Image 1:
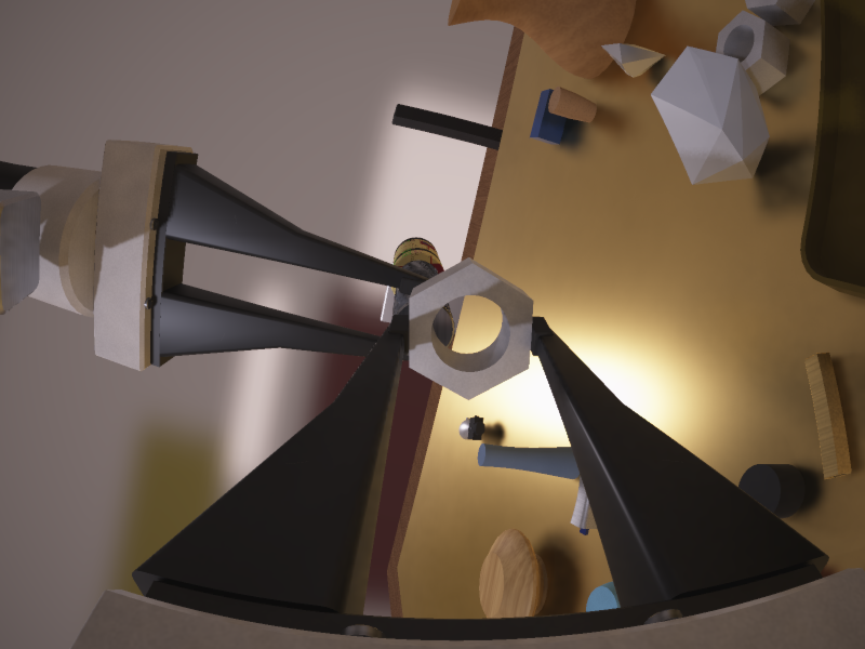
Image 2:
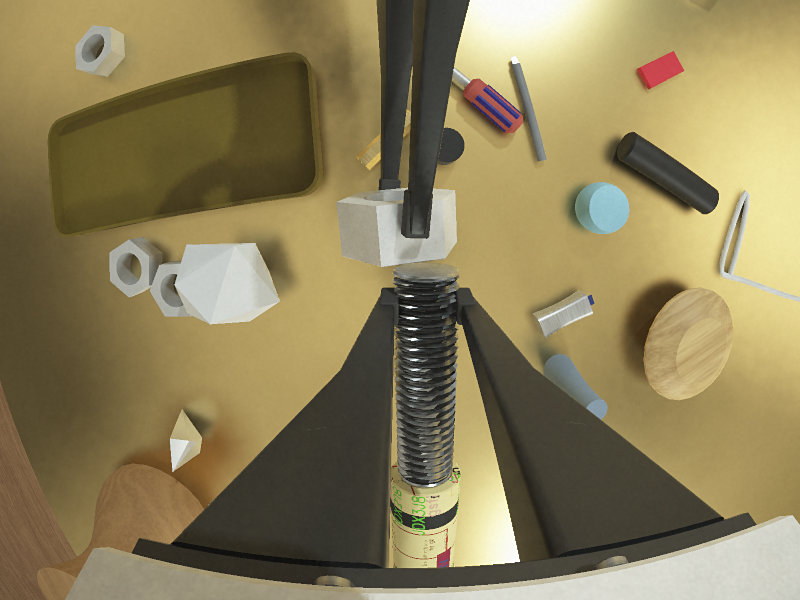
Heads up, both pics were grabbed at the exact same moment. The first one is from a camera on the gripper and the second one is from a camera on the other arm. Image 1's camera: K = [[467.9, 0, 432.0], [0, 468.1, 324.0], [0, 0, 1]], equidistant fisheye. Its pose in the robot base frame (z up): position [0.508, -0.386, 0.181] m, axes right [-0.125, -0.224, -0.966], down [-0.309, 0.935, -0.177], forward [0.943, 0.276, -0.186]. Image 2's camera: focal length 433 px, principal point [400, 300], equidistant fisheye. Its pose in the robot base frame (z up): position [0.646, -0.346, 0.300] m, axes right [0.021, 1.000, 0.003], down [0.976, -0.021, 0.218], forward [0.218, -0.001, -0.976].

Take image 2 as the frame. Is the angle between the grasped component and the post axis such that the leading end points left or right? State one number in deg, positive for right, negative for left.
3
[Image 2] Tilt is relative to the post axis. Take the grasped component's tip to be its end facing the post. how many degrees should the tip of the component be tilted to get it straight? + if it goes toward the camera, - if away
+5°
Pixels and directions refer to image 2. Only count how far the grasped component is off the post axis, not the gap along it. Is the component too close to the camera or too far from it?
Too far
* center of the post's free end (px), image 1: [423, 330]
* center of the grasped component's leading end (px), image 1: [467, 319]
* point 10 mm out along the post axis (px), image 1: [424, 338]
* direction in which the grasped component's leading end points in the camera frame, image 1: [0.02, -0.23, 0.97]
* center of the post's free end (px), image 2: [425, 269]
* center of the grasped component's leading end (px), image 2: [401, 249]
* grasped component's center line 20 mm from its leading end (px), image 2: [397, 196]
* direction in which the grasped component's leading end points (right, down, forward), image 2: [0.07, 0.93, 0.37]
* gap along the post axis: 5 mm
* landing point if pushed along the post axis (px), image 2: [401, 261]
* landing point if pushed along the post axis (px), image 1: [465, 316]
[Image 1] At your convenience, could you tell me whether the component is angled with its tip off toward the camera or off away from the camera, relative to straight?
Away
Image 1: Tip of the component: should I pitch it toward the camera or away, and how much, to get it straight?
Toward, 5°
